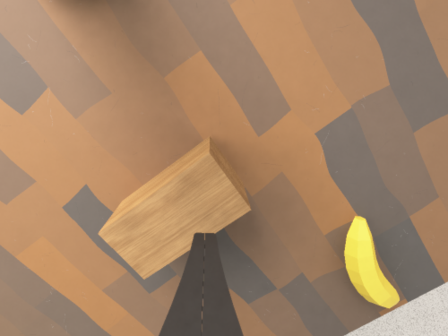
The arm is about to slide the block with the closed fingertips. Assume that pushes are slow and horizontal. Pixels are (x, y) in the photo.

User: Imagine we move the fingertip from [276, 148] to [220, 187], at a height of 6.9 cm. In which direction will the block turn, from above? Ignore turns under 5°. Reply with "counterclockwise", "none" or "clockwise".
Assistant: none
